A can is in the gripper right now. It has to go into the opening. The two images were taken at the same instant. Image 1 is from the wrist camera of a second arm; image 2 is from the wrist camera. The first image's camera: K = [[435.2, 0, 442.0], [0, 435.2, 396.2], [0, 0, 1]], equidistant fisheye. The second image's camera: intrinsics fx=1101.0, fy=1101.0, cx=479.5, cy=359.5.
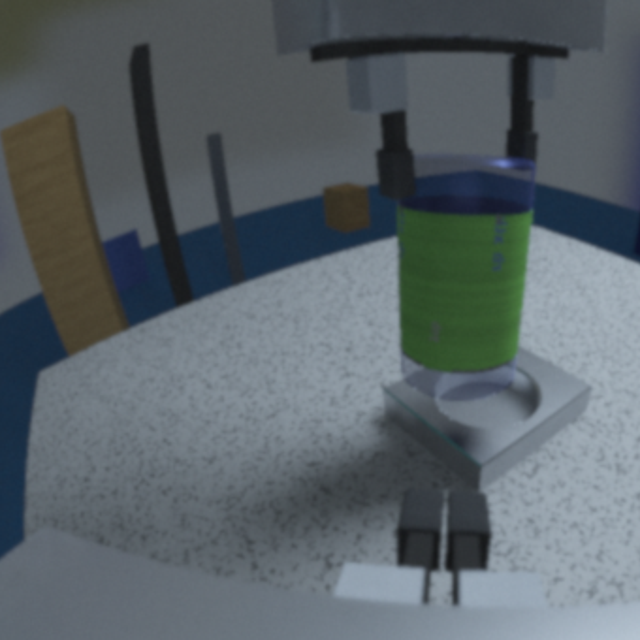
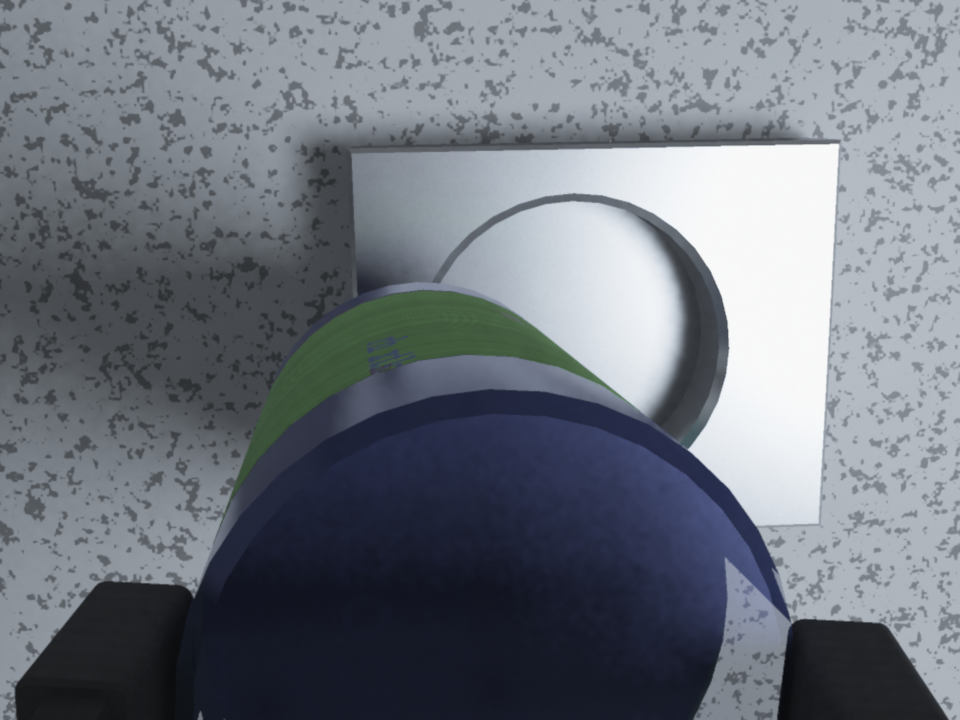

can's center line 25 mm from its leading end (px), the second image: (431, 470)
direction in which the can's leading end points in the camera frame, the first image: [-0.02, 0.83, 0.56]
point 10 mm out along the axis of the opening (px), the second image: (579, 362)
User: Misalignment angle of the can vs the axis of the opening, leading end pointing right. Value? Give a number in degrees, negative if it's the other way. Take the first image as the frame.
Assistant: 0
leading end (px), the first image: (457, 370)
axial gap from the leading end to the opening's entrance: 36.5 mm
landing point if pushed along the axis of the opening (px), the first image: (456, 420)
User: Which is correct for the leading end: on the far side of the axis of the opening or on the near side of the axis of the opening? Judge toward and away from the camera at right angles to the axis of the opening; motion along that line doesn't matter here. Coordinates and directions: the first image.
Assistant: near side
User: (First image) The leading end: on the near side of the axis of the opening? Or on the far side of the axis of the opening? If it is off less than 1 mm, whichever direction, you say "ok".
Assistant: near side
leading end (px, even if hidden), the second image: (421, 437)
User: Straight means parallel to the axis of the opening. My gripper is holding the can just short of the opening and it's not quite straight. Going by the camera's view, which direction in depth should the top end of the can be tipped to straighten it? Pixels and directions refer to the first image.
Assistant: Toward the camera
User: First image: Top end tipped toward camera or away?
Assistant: away
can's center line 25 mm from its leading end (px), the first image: (459, 329)
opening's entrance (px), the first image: (486, 390)
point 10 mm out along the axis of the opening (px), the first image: (487, 378)
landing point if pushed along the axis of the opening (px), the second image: (421, 392)
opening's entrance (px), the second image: (573, 353)
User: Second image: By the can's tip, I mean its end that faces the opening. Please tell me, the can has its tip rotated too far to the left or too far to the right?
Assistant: Too far to the left.
